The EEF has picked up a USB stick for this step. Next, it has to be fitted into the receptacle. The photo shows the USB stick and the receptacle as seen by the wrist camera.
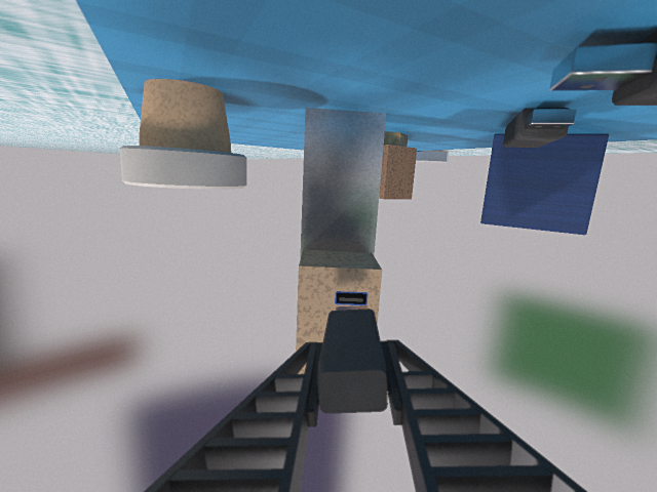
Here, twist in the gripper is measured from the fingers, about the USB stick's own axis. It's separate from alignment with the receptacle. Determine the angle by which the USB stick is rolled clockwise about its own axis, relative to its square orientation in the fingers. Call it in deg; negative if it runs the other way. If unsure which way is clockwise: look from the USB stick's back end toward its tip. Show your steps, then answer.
Across its tip, its midline runs from (336, 312) to (367, 310)
Square in the fingers, that would run from (336, 312) to (367, 311)
So it's rolled about 1° counterclockwise
Answer: -1
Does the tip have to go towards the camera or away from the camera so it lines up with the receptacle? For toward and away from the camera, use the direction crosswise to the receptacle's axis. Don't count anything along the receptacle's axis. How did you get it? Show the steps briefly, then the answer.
Tip at (351, 311), receptacle at (351, 298)
Gap along the axis ≈ 8.5 mm
Pushed straight in, it lands at (350, 302)
Its miss has a component of 3.9 px away from the camera
Scale that way ≈ 2.32 px/mm
Offset = 3.9 / 2.32 = 1.7 mm
Answer: Towards
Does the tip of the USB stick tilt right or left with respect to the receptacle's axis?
Right
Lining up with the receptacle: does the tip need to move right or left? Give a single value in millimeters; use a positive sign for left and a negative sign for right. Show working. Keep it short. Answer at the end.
Tip at (351, 311), receptacle at (351, 298)
Gap along the axis ≈ 8.5 mm
Pushed straight in, it lands at (350, 302)
Its miss has a component of 2.2 px left
Scale that way ≈ 2.49 px/mm
Offset = 2.2 / 2.49 = 0.9 mm
Answer: -0.9
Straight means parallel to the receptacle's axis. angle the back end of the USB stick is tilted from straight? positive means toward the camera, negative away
+6°
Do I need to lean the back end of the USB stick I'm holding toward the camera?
No.
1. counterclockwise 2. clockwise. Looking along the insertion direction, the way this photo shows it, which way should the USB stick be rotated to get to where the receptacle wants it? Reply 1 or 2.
2
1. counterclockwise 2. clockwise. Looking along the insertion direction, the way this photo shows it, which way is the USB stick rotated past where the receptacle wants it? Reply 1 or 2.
1
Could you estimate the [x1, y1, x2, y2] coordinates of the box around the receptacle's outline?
[335, 292, 366, 304]
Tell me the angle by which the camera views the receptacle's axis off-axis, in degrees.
23°
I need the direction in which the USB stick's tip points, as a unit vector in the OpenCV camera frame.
[0.04, -0.13, 0.99]
